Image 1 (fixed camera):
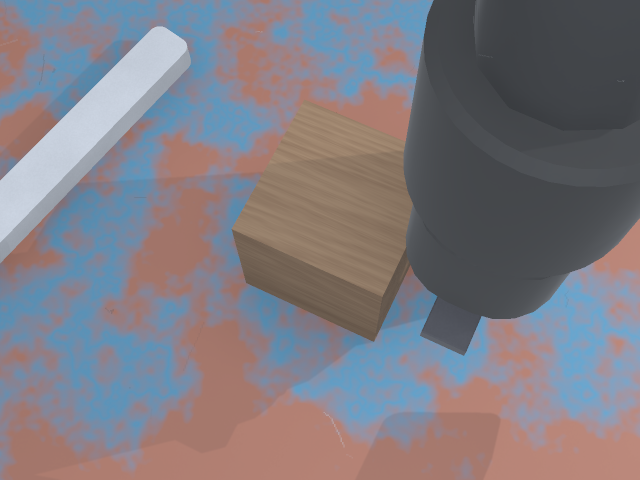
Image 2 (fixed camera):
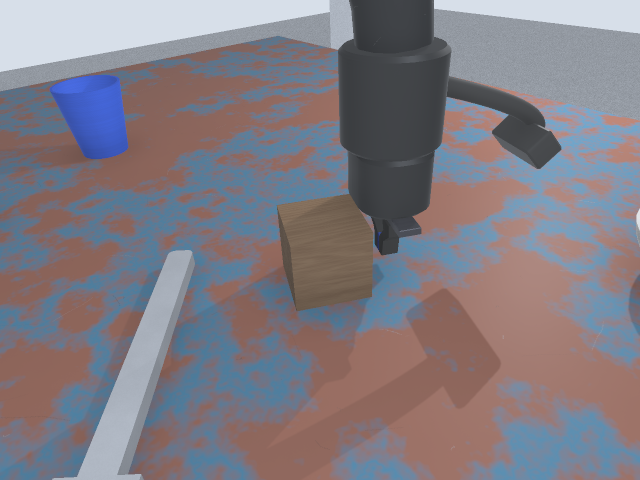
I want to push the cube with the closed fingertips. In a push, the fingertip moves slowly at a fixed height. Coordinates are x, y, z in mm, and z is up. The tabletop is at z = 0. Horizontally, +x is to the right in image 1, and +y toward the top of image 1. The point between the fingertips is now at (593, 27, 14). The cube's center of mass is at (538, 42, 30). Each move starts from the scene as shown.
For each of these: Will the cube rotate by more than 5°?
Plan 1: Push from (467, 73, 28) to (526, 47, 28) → No
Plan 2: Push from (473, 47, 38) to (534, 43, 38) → No
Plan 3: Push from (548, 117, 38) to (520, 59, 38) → Yes
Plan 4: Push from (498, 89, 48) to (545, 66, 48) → Yes
